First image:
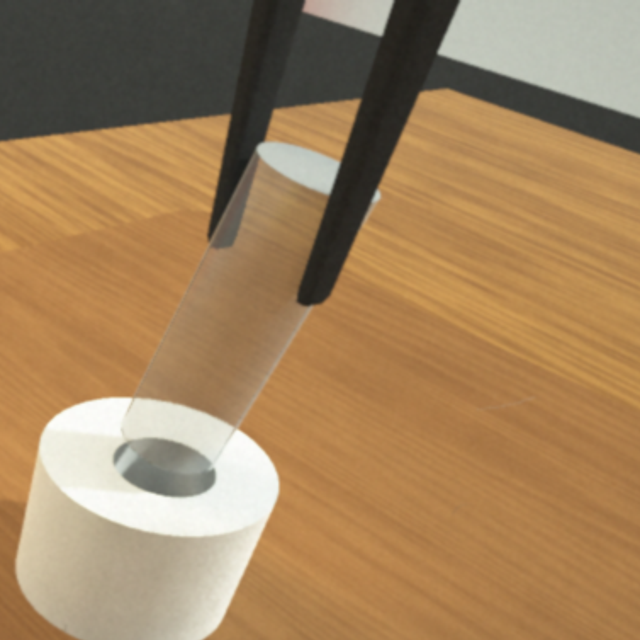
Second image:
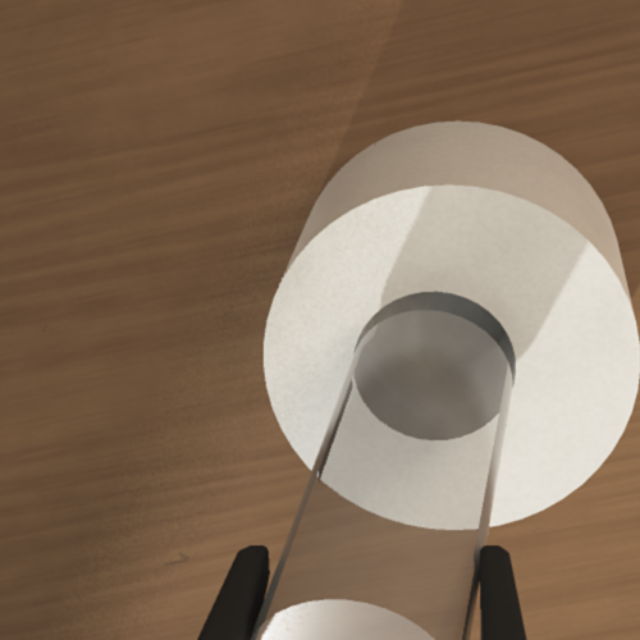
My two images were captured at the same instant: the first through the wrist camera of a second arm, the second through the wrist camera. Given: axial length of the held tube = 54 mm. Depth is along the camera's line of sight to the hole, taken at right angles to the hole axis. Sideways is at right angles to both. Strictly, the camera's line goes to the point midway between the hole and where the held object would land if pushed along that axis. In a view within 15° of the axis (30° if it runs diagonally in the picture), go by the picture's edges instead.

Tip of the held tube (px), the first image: (166, 444)
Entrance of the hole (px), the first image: (164, 466)
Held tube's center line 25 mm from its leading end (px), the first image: (227, 334)
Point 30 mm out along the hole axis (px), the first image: (209, 330)
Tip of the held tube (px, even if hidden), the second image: (432, 376)
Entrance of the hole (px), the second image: (434, 367)
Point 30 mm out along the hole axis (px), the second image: (421, 477)
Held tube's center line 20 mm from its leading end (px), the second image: (407, 469)
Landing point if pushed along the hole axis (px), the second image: (434, 359)
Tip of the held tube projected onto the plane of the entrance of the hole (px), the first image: (159, 467)

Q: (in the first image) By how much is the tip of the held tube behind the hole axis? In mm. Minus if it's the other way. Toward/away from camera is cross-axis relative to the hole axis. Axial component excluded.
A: -0.8

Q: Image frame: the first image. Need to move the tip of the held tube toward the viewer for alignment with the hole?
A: No

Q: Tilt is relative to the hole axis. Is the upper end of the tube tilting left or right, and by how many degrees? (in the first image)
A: Right, 10 degrees

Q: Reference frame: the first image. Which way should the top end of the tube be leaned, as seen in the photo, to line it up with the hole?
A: Left

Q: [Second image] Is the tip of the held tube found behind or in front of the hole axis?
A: In front

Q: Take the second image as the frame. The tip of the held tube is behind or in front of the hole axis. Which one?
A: In front
